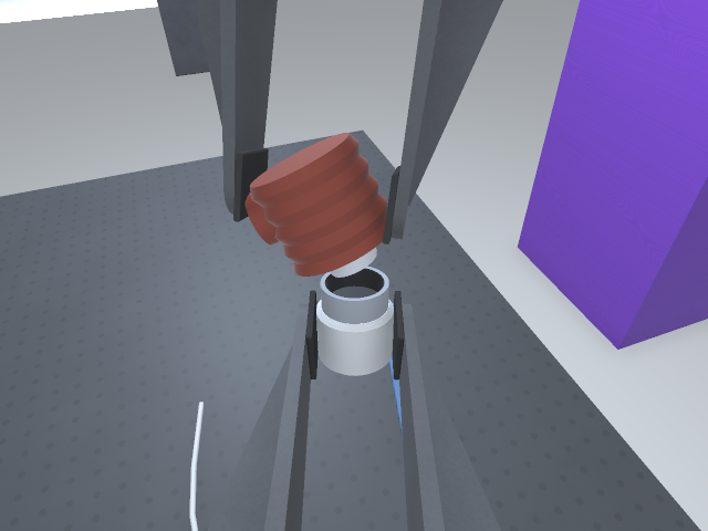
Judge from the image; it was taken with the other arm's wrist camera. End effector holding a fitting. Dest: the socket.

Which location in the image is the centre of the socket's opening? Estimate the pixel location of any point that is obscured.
[354, 281]
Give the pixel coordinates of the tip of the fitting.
[354, 263]
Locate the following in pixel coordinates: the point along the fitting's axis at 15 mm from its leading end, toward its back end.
[327, 212]
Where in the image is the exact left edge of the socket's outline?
[325, 282]
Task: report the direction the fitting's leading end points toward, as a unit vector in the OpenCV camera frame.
[0.44, 0.82, 0.36]
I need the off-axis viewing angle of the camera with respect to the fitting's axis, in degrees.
69.0 degrees
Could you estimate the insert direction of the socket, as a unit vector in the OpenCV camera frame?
[0.01, 0.87, 0.49]
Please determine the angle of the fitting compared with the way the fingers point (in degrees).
33.4 degrees
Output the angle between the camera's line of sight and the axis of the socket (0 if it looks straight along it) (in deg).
58.7 degrees
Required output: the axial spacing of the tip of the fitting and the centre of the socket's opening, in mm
5.4 mm
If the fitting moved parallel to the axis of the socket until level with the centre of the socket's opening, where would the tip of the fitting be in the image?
[354, 281]
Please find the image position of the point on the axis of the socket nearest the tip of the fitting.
[354, 263]
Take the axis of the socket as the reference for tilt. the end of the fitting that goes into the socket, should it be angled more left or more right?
left
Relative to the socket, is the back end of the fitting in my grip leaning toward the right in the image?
No
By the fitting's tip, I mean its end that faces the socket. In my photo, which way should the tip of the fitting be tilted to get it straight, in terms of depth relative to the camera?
Away from the camera
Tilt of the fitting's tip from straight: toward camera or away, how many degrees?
Toward, 5.8°
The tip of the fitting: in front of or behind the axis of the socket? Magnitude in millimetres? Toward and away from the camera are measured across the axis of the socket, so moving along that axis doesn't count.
Behind, 0.3 mm
